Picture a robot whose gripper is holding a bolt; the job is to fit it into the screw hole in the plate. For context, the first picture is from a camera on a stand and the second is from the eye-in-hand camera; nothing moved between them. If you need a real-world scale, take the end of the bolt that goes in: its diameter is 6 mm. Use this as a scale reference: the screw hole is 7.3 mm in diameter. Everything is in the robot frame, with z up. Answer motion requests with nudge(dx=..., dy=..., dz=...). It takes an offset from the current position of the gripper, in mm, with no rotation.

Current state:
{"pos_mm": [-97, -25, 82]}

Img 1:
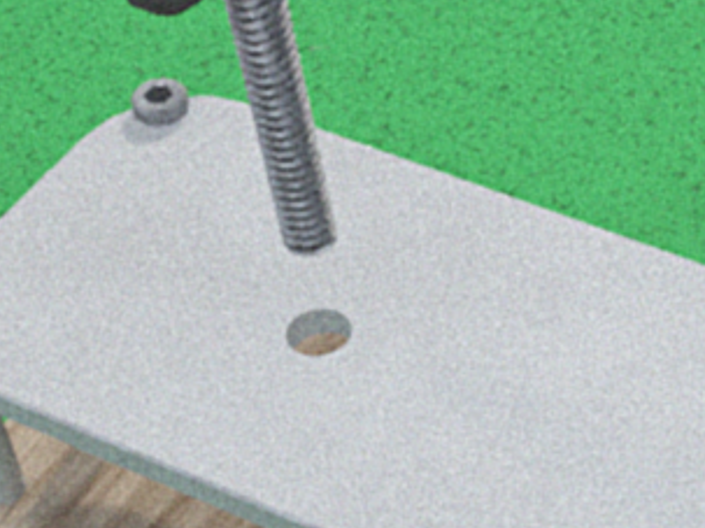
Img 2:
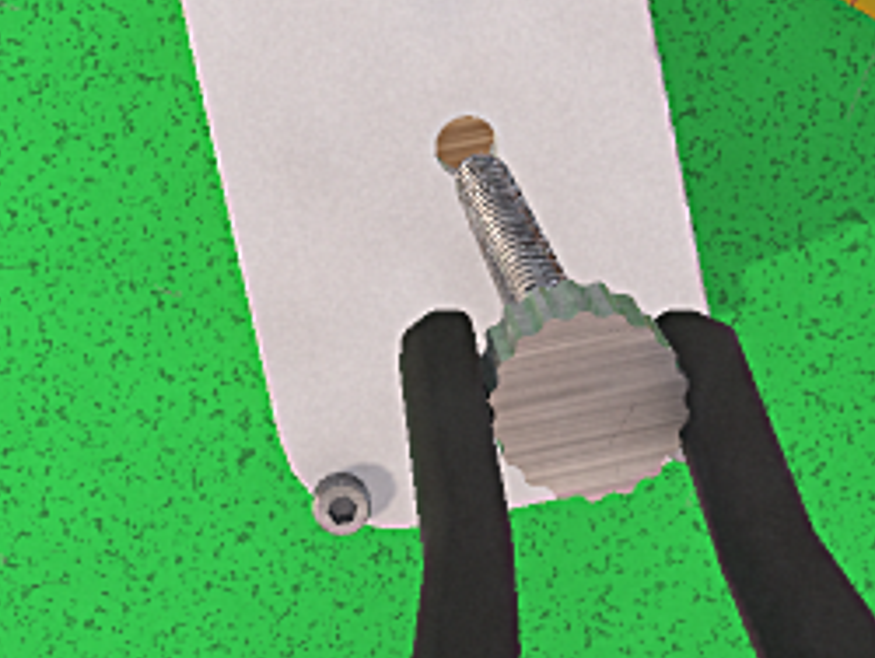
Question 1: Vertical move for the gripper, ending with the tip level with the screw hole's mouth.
nudge(dx=0, dy=0, dz=-13)
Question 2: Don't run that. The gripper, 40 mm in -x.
nudge(dx=-40, dy=0, dz=0)
